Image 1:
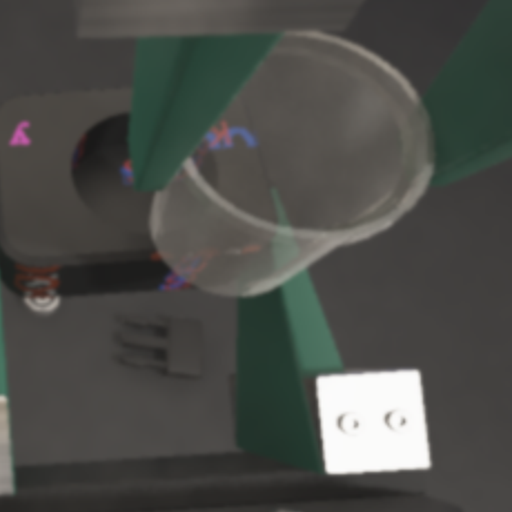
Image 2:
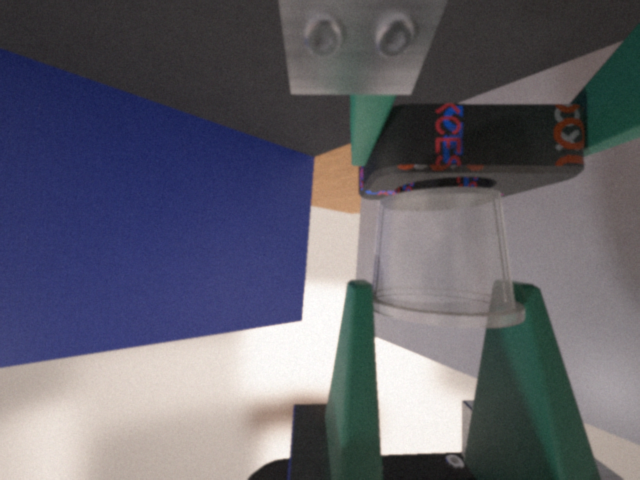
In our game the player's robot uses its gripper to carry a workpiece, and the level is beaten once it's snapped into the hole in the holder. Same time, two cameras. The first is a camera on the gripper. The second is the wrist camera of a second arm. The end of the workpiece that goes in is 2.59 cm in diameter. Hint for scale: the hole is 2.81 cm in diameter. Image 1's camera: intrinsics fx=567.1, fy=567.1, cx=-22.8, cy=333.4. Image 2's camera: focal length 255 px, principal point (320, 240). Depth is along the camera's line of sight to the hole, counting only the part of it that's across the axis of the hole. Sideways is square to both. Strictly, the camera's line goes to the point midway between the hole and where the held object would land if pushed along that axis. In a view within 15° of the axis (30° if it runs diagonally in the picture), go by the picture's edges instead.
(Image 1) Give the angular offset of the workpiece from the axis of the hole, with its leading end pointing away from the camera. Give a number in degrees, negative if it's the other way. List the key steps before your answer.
If it were straight, the workpiece would be seen about 37° from end-on
It's seen about 36° from end-on
Its back end leans 37 - 36 = 1° toward the camera, so its leading end points away from the camera
Answer: +1

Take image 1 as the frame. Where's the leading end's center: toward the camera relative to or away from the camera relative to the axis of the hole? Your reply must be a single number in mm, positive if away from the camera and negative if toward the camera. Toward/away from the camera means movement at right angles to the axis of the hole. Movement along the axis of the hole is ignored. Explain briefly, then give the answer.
Image 1: leading end at (227, 226), hole at (144, 169)
Image 2: leading end at (434, 199), hole at (441, 188)
Let g be the gap along the axis, d the offset away from image 1's camera, and s the offset to the right in image 1
s ≈ 17.7 mm
In image 1 it looks -4.6 mm out along the axis: 0.62 g + 0.78 d - 0.09 s = -4.6
In image 2 it looks 2.5 mm out along the axis: 0.98 g + 0.1 d - 0.17 s = 2.5
Solving: g = 6.5 mm, d = -9.1 mm
Answer: -9.1
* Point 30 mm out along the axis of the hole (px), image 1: (194, 40)
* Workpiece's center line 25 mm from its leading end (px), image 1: (299, 127)
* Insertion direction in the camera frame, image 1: [0.04, 0.35, 0.94]
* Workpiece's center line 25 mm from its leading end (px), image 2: (435, 305)
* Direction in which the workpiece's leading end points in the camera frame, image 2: [0.00, -1.00, 0.03]
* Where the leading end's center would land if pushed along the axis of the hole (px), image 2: (434, 172)
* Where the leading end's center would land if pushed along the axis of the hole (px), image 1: (213, 245)
